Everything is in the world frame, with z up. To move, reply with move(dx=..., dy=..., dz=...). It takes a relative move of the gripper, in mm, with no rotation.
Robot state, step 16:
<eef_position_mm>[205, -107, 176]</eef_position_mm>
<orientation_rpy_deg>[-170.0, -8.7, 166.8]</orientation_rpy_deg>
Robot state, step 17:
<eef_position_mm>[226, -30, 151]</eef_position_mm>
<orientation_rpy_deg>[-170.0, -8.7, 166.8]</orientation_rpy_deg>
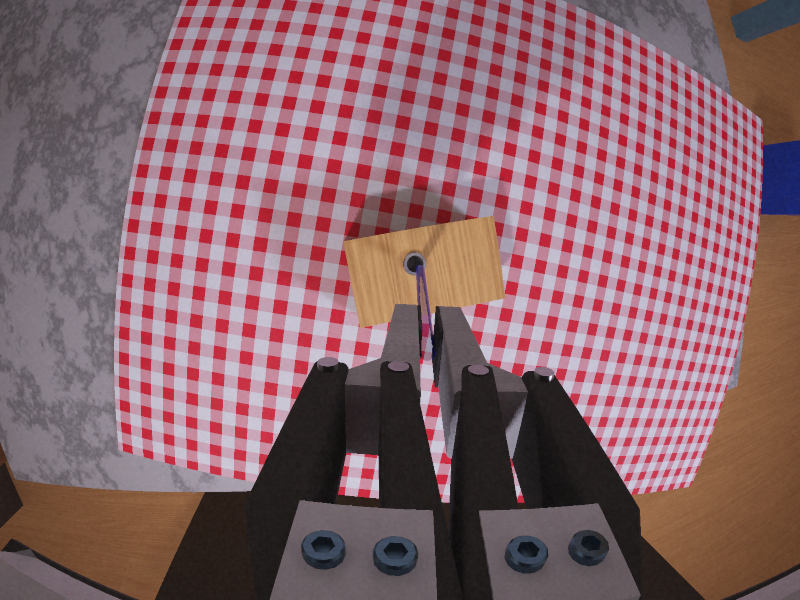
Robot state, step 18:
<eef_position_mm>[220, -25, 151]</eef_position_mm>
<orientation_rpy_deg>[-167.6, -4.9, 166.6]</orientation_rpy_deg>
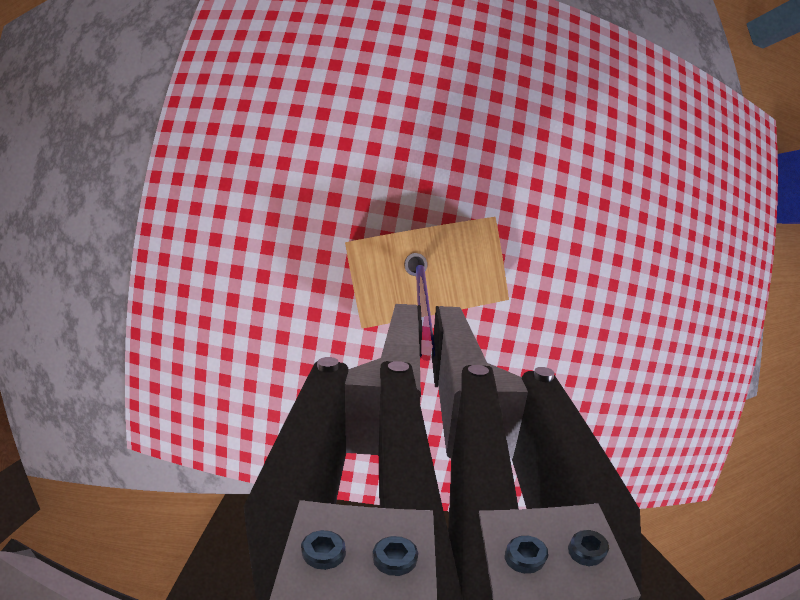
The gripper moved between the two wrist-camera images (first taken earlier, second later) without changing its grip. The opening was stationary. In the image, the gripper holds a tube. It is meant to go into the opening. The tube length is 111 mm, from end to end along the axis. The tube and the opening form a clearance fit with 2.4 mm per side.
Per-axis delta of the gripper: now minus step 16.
[15, 82, -25]
